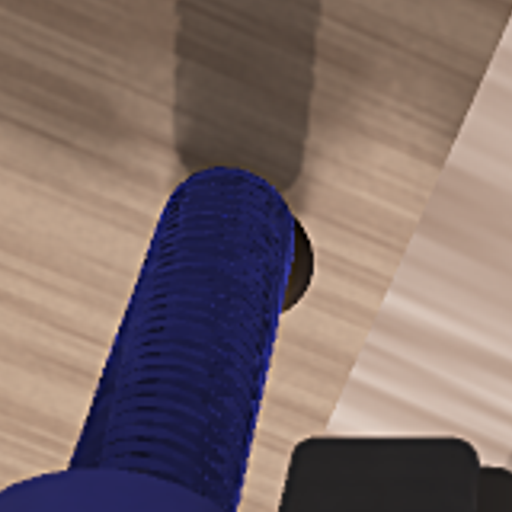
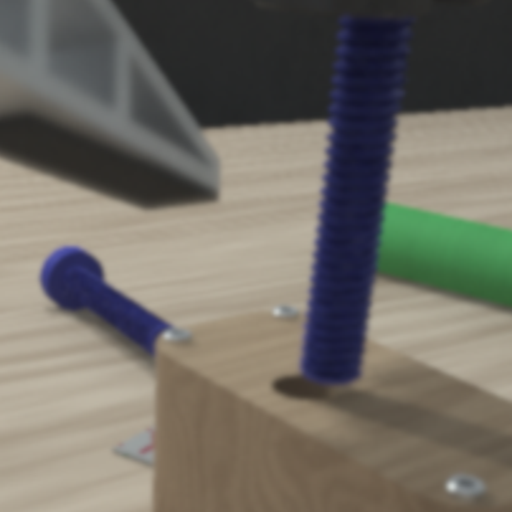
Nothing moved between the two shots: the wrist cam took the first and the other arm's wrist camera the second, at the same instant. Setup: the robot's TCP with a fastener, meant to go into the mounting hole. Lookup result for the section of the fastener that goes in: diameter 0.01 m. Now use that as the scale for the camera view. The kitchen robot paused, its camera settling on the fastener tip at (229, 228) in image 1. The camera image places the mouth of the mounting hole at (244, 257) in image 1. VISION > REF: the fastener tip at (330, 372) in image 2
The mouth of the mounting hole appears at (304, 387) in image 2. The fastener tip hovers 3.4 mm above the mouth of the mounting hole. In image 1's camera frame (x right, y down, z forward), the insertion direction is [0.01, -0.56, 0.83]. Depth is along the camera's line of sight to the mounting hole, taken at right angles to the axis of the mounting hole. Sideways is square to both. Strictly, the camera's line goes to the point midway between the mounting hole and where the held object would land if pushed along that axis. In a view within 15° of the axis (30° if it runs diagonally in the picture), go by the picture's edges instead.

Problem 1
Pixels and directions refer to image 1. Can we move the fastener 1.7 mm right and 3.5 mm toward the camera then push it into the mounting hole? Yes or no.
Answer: No. That move goes the wrong way. Tilt the fastener's rear end 3.2 degrees away from the camera, pivoting on its tip. Move the fastener 1.7 mm right and 3.5 mm away from the camera. Then slide it straight in.
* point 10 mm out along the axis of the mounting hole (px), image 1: (224, 315)
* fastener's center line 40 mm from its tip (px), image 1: (155, 484)
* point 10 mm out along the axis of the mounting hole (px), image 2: (310, 327)
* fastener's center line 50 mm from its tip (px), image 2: (375, 27)
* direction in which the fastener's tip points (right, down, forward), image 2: [-0.07, 0.86, 0.50]
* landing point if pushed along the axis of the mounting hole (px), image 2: (328, 392)
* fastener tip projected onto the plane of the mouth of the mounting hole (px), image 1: (236, 210)

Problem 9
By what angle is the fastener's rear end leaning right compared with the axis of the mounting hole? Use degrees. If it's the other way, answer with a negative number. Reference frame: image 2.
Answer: 1.3

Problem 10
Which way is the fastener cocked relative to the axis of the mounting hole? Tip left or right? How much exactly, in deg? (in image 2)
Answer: left, 1.3 degrees
